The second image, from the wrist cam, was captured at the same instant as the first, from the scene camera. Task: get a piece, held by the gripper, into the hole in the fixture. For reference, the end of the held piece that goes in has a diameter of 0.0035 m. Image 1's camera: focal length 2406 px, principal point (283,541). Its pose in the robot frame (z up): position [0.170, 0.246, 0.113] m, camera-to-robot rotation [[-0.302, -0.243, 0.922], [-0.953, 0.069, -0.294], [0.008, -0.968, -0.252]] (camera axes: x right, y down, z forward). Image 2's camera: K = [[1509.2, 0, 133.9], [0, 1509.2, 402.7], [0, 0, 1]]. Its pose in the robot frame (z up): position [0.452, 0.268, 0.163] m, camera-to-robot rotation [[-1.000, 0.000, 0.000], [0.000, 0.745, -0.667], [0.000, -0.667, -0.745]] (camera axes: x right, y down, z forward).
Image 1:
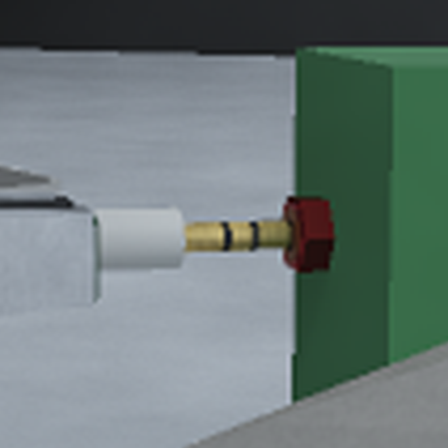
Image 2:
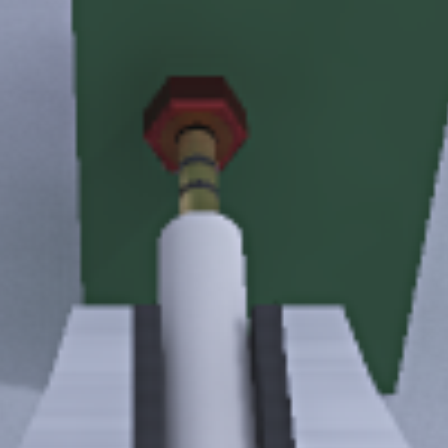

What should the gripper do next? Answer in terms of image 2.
It's lined up and straight, so guide it straight in.

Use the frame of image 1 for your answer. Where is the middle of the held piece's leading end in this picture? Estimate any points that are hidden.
(289,234)

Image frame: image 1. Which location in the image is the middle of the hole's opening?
(290,234)

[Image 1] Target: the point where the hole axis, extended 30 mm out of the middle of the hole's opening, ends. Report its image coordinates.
(46,242)

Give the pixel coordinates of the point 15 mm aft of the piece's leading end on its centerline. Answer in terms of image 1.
(168,238)

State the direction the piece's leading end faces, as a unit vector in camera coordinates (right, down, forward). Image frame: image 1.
[0.95, -0.07, 0.29]

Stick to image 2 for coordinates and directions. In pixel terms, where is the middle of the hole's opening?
(196,140)

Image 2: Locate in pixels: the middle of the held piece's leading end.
(196,141)

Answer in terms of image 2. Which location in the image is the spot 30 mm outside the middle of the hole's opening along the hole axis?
(206,377)

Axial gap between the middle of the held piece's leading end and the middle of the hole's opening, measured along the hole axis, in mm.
0 mm

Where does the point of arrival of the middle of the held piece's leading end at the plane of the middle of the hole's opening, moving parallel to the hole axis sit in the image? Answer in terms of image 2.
(196,140)

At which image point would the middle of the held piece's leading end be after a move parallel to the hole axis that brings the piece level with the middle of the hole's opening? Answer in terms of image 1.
(290,234)

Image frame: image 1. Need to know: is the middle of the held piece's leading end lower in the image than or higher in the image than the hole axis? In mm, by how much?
0 mm
